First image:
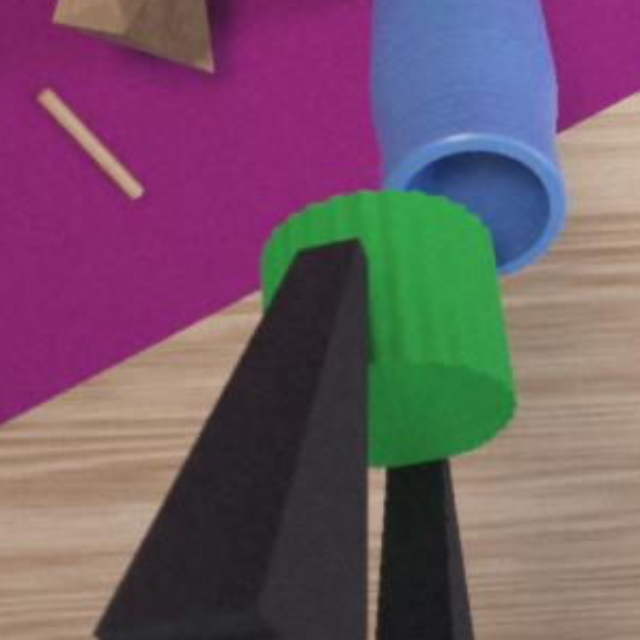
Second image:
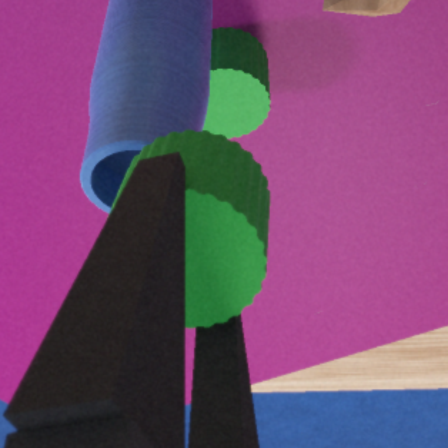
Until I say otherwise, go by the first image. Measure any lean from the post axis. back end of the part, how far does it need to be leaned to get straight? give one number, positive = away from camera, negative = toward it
-16.9°
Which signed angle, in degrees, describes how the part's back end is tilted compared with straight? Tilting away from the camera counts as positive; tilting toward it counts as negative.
+16.9°
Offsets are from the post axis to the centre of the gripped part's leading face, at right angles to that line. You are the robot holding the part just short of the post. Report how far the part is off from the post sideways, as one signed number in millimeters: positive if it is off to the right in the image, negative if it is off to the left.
-15.5 mm
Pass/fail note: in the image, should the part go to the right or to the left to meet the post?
To the right
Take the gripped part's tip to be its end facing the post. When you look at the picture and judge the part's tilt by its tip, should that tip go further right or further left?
The tip should go further right.
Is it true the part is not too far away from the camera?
No
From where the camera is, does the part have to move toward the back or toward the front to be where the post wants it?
front
